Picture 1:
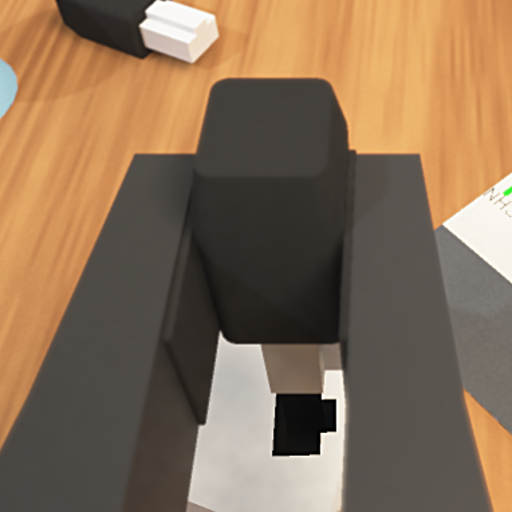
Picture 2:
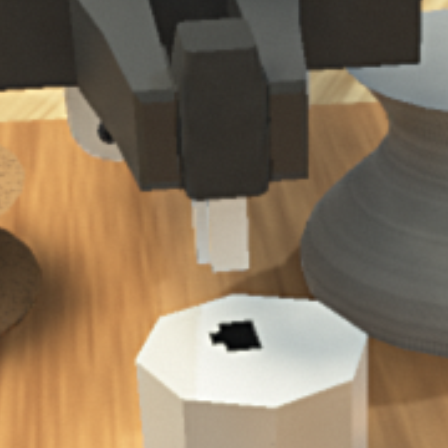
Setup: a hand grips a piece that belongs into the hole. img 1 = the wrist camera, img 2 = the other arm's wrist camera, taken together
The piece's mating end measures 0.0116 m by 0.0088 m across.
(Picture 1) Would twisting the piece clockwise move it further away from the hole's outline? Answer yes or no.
Yes
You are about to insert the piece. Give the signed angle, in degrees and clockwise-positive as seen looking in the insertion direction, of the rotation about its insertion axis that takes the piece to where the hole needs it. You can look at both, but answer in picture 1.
-2°
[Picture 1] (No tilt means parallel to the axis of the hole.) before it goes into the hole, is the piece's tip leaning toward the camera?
yes
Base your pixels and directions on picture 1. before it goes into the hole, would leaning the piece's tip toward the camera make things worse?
yes
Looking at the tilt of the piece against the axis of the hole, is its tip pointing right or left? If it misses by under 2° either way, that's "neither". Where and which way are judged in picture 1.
neither
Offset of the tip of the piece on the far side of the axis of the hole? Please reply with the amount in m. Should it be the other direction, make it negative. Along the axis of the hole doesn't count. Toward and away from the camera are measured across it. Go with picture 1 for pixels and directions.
0.0003
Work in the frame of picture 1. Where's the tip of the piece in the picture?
(300, 354)
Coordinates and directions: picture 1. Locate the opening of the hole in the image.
(297, 416)
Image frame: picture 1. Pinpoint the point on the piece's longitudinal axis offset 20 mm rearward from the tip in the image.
(286, 260)
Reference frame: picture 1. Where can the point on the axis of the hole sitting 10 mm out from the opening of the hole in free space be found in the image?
(291, 384)
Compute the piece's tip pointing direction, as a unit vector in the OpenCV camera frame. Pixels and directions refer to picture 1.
[0.00, 0.67, 0.74]
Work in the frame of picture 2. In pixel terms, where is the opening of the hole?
(239, 335)
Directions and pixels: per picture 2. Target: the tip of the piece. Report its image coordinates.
(226, 256)
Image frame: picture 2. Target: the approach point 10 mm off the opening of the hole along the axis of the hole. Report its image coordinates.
(237, 288)
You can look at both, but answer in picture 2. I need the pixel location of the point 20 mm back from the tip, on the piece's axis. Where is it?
(221, 153)
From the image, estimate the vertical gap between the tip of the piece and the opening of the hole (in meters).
0.0170
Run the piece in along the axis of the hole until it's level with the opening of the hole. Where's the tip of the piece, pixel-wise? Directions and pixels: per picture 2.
(230, 338)
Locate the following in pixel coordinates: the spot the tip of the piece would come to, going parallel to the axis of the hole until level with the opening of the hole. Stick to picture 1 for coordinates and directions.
(310, 411)
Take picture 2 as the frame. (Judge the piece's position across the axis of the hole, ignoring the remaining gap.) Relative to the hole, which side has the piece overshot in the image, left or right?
Left
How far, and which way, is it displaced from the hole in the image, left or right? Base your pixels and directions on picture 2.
1.7 mm left
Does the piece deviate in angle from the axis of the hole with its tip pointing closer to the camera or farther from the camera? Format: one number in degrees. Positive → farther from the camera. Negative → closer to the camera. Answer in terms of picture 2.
2
